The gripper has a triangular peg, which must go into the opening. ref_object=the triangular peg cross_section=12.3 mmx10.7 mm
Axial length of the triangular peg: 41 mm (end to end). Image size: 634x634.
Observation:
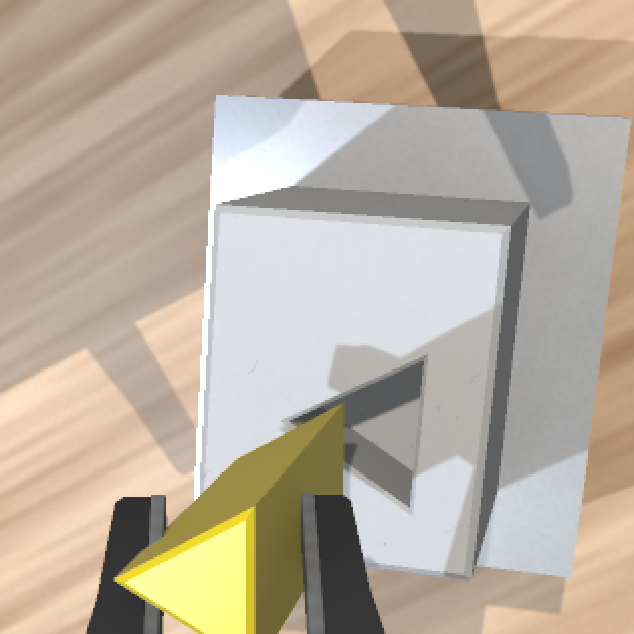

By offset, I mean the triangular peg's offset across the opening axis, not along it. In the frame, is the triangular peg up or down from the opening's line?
It's down from the line in the frame.

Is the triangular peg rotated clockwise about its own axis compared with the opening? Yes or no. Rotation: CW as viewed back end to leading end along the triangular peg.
No

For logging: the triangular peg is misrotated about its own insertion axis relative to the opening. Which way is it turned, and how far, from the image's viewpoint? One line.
counterclockwise 4 degrees

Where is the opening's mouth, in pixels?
(372, 431)

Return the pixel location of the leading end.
(308, 461)

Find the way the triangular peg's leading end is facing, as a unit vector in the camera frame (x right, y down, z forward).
[0.25, -0.25, 0.93]

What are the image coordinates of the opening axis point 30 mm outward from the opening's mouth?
(319, 505)

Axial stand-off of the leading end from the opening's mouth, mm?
Unclear when looking along the axis: probably 3 to 19 mm. A side view would help.

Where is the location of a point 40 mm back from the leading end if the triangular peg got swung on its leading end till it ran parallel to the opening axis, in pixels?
(205, 583)

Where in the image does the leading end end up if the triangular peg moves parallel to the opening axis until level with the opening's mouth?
(321, 446)

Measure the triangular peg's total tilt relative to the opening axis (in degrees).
0°
